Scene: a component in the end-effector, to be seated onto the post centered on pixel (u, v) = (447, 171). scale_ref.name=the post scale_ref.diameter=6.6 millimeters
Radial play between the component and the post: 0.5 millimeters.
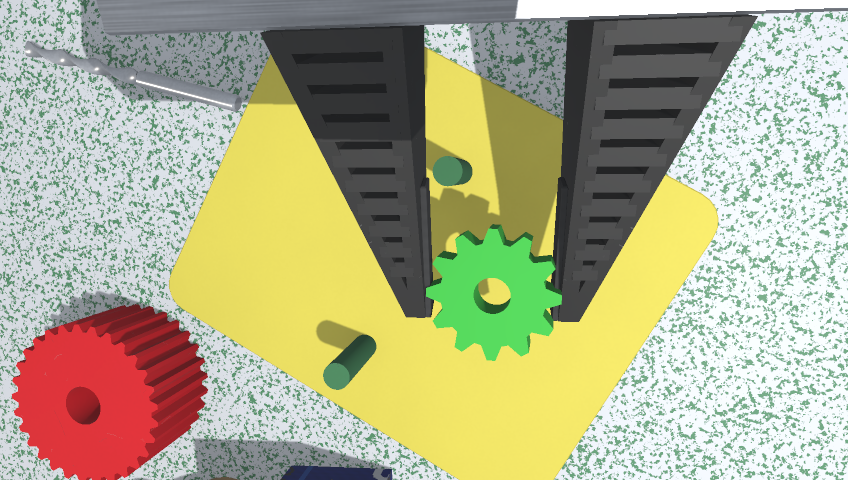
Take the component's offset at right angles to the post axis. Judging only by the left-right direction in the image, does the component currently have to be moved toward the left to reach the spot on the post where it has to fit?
Yes
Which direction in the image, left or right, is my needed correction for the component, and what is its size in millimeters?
Left, 11.0 mm
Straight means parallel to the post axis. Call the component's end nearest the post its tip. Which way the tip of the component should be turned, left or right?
It should be turned to the left.
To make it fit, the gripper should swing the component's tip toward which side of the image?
Left
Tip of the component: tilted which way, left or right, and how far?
3° to the right
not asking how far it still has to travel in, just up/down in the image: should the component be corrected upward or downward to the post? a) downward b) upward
b
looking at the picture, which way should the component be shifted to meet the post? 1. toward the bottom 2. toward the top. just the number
2
